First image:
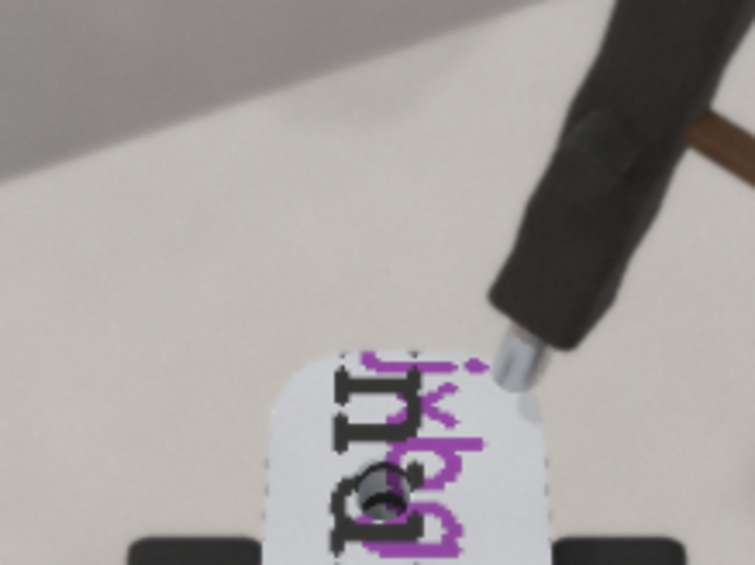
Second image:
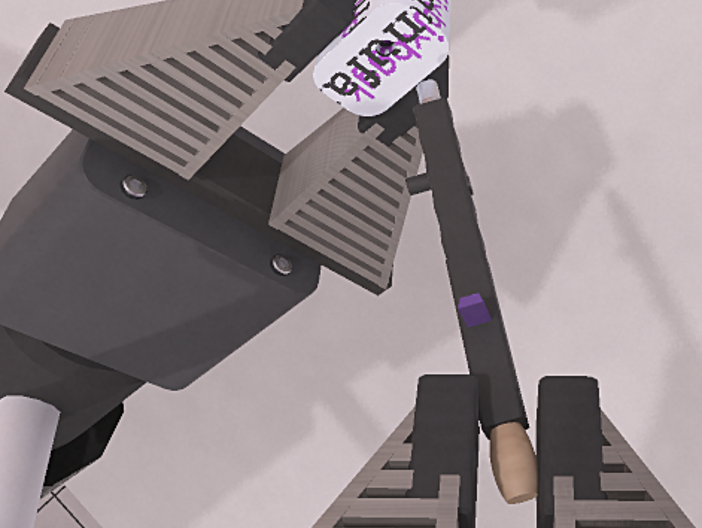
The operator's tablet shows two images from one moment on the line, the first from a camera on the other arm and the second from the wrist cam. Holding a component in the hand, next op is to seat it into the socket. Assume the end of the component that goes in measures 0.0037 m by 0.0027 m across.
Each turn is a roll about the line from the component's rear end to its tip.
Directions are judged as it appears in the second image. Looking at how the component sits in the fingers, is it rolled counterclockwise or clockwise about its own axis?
Counterclockwise
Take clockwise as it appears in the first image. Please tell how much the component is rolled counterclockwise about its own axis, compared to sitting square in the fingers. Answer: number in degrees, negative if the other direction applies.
10
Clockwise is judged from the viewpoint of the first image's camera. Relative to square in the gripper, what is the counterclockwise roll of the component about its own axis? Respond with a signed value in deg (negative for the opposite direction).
10
